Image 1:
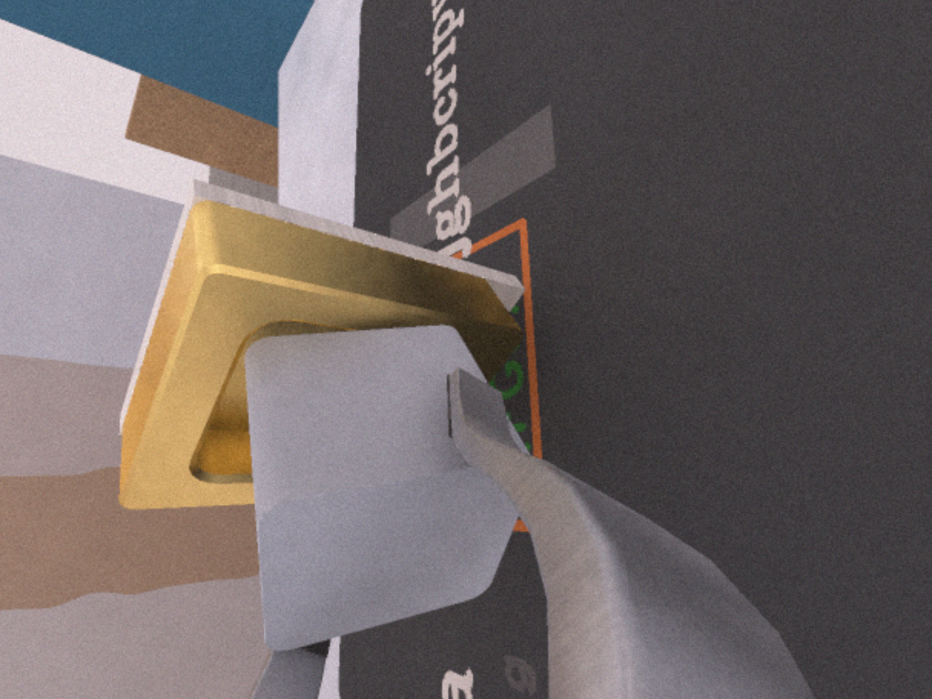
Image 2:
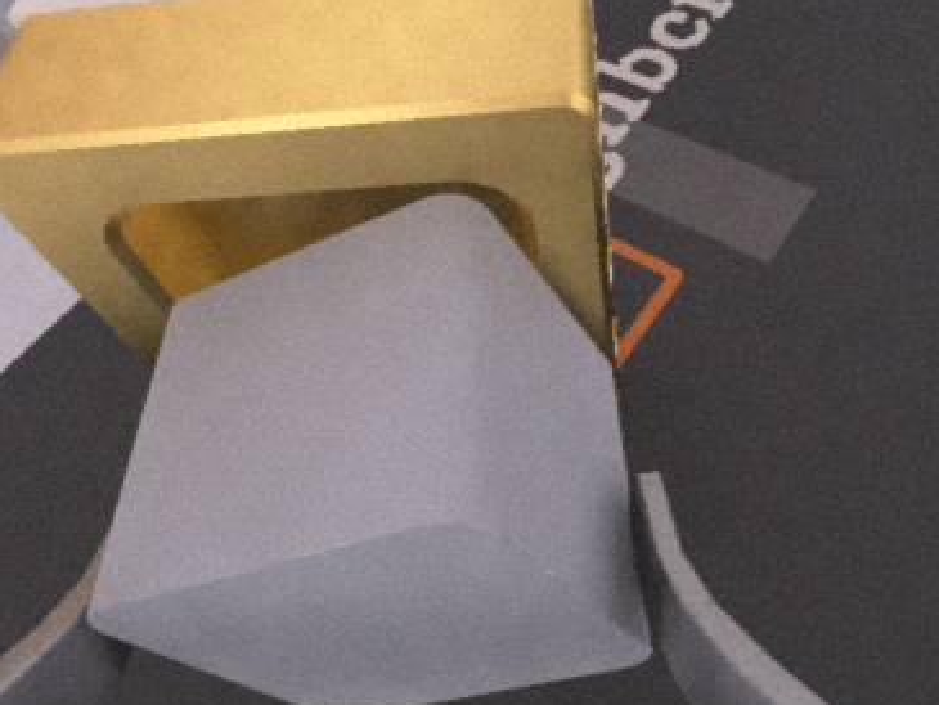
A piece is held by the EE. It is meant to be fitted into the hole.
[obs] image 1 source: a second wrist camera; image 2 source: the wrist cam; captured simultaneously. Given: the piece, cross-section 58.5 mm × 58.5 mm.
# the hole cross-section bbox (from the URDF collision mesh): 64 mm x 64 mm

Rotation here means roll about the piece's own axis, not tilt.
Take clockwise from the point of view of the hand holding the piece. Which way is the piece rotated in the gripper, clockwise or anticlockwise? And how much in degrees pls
26° anticlockwise

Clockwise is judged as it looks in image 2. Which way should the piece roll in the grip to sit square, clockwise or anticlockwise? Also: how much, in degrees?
26° clockwise
